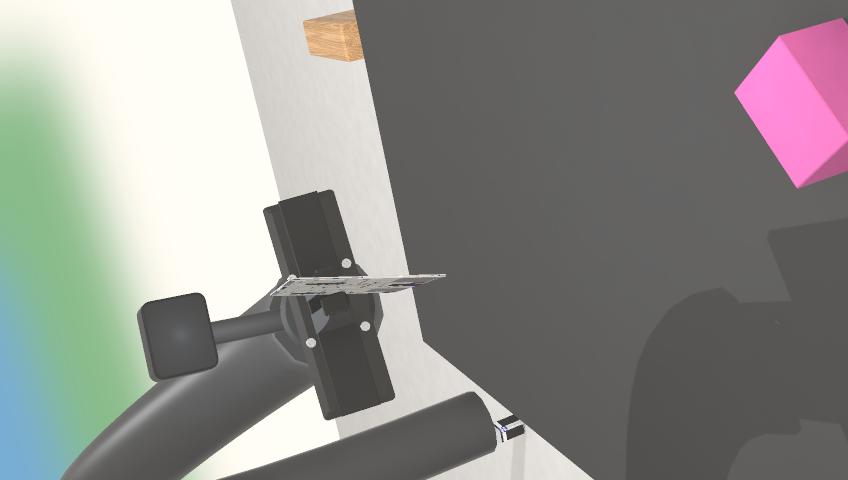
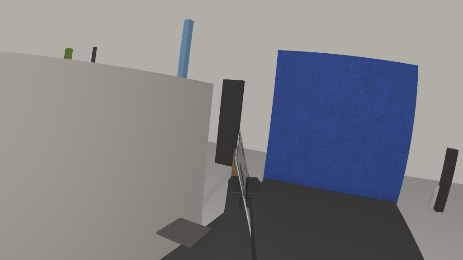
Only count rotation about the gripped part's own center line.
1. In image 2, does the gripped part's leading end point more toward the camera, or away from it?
Away
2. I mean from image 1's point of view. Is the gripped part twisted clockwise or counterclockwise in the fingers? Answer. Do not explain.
Clockwise
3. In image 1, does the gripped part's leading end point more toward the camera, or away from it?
Toward
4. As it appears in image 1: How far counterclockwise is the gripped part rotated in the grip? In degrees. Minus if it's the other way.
-15
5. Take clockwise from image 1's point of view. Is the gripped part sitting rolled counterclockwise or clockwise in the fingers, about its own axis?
Clockwise
